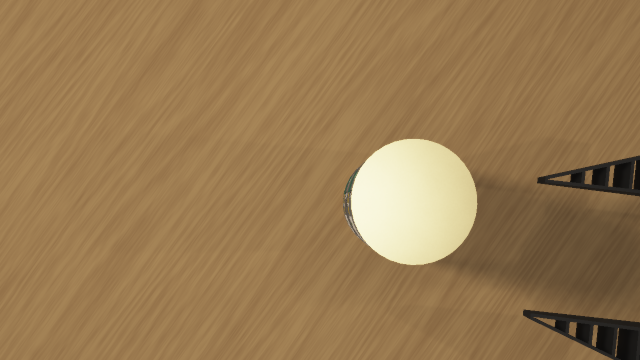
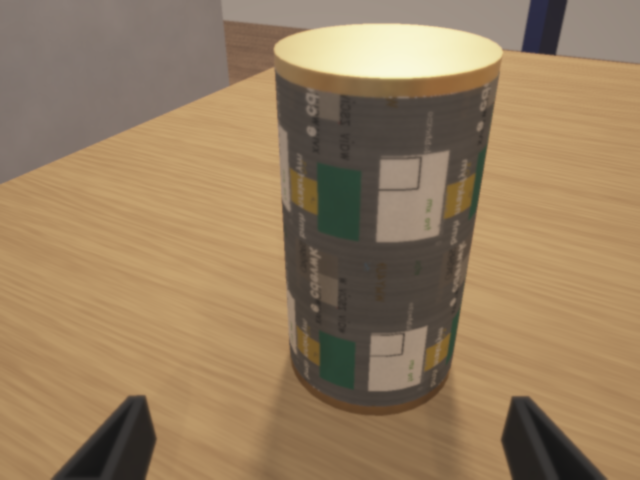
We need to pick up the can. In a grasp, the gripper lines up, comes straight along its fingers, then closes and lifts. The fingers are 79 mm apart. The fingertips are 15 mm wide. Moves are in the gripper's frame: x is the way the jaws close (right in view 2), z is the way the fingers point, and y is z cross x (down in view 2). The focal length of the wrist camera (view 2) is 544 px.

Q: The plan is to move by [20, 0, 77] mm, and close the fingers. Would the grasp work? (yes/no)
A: yes
